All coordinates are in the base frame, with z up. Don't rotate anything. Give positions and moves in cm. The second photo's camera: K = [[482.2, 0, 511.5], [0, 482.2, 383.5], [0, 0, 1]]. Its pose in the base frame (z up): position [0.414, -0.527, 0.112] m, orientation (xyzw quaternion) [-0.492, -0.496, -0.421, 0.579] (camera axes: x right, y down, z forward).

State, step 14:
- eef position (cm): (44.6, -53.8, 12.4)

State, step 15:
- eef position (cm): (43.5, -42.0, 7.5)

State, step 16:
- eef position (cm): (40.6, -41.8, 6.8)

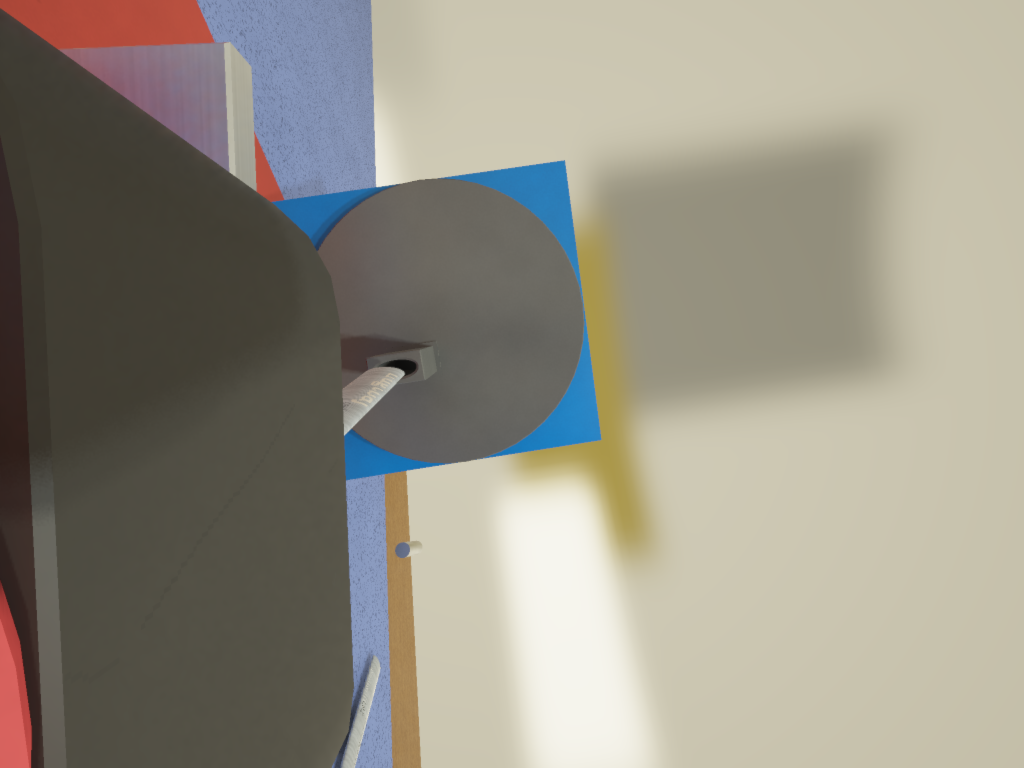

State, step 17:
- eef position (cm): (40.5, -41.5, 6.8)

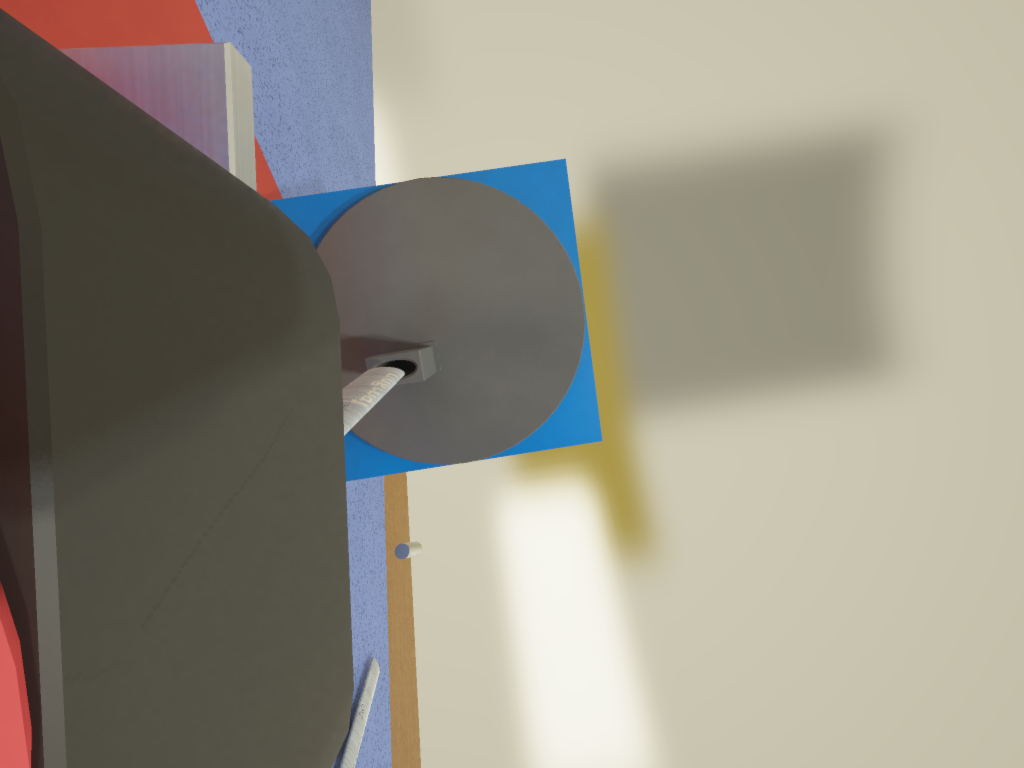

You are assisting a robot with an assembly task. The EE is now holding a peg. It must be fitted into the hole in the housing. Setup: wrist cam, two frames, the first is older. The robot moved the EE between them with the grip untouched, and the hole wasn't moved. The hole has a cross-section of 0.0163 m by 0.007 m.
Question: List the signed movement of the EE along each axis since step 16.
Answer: (-0.1, 0.3, 0.0)
